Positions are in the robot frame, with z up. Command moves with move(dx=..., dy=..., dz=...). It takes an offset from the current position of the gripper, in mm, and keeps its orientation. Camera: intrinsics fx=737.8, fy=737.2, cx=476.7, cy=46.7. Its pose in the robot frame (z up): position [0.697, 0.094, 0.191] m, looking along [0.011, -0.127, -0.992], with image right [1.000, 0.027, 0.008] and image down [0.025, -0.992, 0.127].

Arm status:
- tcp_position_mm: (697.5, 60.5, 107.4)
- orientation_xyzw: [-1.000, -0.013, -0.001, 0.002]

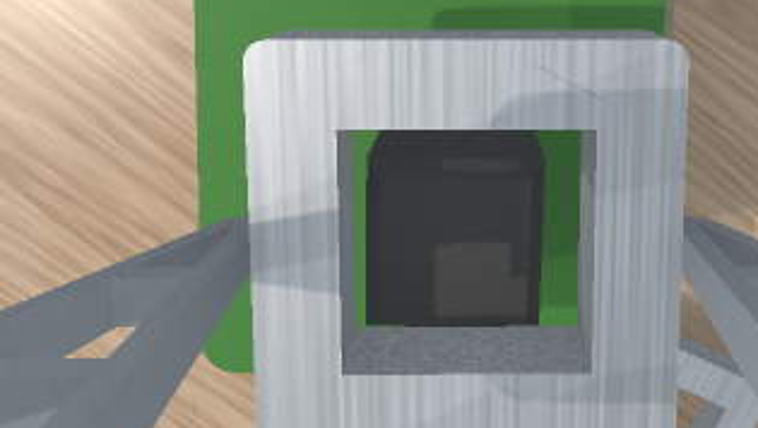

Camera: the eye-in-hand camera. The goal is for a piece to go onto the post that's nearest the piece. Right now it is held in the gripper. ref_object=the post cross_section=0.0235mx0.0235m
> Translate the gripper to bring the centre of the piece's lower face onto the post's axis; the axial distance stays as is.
move(dx=-1.6, dy=-5.2, dz=0.0)
